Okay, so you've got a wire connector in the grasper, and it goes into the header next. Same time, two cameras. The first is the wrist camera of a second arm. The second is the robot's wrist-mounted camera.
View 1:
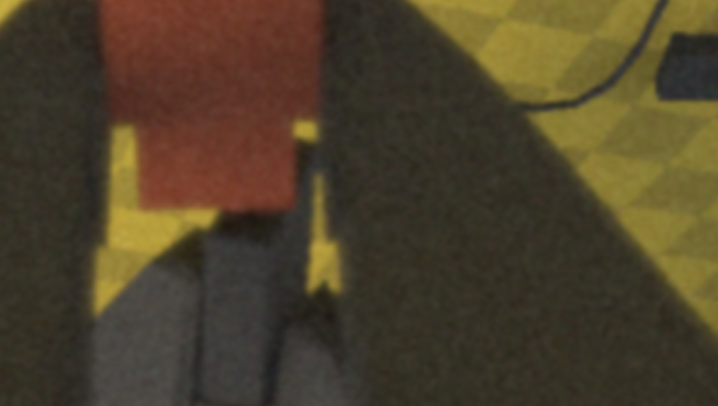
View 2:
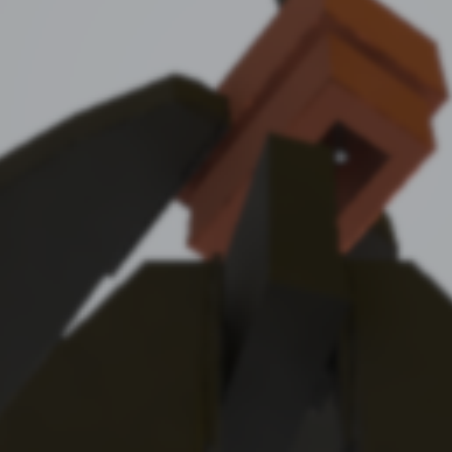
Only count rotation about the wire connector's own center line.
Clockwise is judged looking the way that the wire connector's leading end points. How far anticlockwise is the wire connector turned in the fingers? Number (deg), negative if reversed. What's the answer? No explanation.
-17
